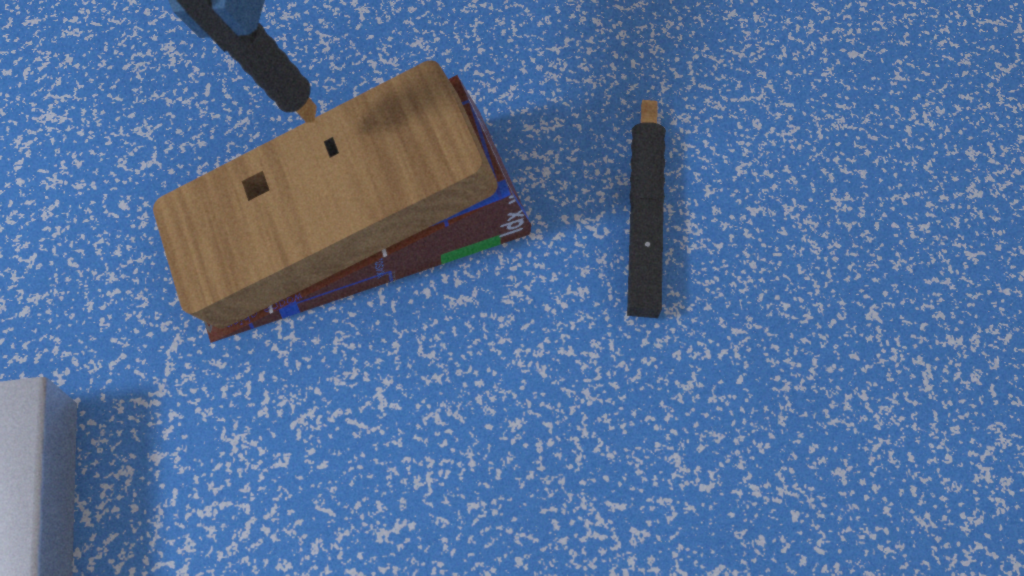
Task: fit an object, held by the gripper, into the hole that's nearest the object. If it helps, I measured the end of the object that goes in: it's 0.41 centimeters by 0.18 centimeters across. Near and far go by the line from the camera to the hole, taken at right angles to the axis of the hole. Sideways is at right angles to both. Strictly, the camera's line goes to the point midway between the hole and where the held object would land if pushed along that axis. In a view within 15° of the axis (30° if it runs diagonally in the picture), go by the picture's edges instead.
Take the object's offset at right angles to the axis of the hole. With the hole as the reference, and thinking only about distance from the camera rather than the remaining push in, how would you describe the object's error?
Further from the camera than the target
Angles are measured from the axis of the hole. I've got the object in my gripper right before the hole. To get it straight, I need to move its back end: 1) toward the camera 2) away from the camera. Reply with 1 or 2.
1
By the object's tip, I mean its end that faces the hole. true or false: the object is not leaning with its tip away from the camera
true
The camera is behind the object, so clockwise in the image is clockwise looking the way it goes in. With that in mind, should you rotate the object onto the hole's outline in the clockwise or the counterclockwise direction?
Rotate it in the counterclockwise direction.
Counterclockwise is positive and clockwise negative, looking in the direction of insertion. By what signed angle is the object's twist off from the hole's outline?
-26.9°
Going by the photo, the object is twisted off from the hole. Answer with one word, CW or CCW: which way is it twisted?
CW
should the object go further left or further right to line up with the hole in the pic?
further left
